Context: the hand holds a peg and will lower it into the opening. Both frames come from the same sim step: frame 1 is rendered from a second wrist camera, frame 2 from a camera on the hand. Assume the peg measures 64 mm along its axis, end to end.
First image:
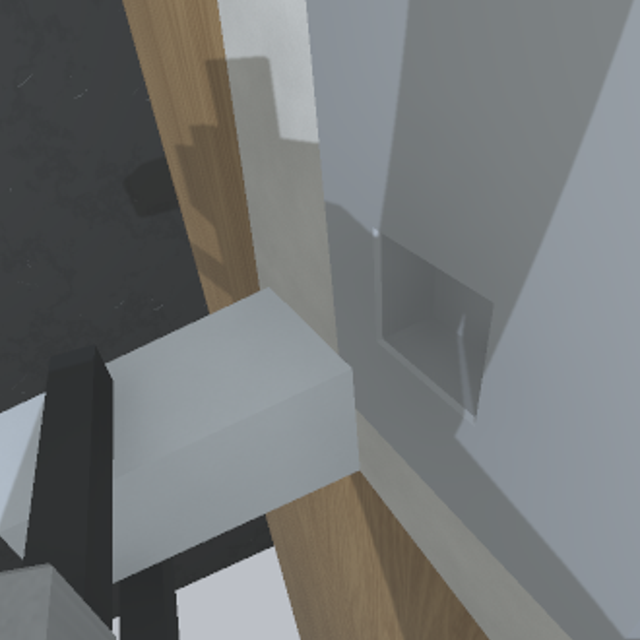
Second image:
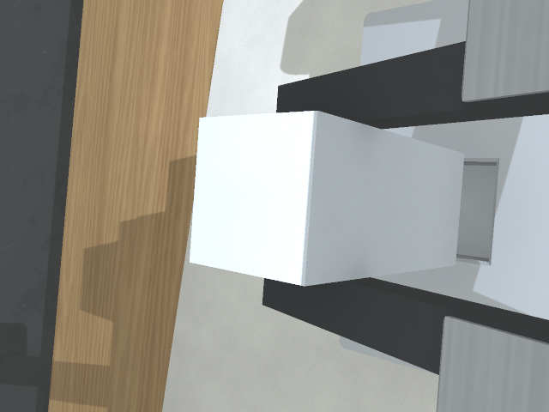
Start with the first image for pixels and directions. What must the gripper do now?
It's lined up and straight, so guide it straight in.
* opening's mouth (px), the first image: (423, 326)
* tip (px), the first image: (313, 377)
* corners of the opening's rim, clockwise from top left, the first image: (376, 234), (488, 304), (471, 420), (378, 340)
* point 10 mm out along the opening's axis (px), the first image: (376, 347)
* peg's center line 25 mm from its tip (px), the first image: (200, 430)
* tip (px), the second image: (408, 205)
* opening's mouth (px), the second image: (442, 208)
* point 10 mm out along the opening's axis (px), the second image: (429, 207)
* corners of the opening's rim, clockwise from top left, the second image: (403, 160), (495, 161), (487, 262), (396, 249)
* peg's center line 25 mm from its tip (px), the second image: (360, 202)
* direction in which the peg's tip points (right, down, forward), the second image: [0.65, 0.03, 0.76]
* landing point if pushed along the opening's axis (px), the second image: (443, 208)
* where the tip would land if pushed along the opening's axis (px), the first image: (423, 326)
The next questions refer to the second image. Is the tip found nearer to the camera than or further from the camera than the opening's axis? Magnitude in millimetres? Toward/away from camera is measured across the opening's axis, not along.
0.1 mm nearer
